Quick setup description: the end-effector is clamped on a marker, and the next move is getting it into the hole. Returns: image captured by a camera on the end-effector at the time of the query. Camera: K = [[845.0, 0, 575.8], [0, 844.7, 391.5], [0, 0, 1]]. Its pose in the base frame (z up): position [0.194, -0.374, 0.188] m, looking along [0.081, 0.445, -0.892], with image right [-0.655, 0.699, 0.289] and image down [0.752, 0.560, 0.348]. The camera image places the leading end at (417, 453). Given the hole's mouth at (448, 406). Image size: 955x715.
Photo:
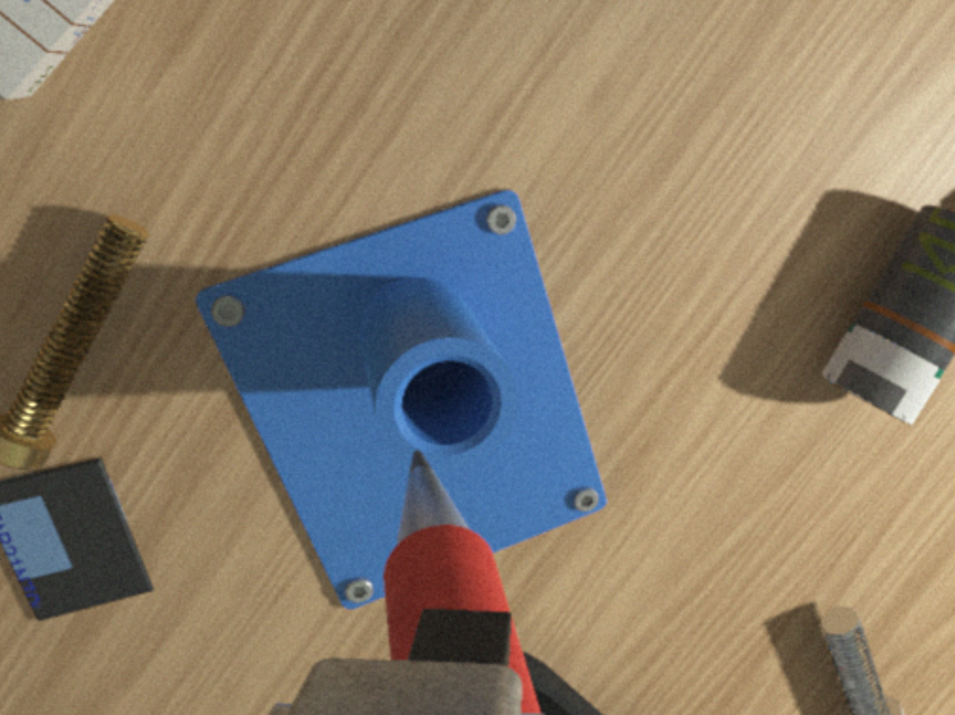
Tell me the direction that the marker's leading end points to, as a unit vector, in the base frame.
[-0.05, 0.00, -1.00]
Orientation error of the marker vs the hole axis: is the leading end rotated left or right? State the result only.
Right
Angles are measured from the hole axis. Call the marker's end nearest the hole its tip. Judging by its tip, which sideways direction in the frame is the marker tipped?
Right
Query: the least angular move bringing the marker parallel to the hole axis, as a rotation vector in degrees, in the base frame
[0, -3, 0]
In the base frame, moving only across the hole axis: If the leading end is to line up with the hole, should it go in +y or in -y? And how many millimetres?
+y, 1.1 mm
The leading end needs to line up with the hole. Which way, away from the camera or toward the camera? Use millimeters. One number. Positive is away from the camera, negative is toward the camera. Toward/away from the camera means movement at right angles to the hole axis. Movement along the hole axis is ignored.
-3.7
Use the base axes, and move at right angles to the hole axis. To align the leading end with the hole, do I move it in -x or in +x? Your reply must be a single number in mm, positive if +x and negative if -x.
-8.6
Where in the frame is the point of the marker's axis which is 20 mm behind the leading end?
(428, 513)
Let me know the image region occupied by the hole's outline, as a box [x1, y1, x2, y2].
[402, 363, 493, 448]
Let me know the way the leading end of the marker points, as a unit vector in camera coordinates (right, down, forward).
[-0.25, -0.39, 0.89]
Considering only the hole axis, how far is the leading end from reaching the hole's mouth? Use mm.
6.3 mm
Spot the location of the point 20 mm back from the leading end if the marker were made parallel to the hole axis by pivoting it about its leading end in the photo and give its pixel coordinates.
(433, 508)
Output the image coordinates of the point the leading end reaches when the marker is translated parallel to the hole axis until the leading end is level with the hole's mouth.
(413, 439)
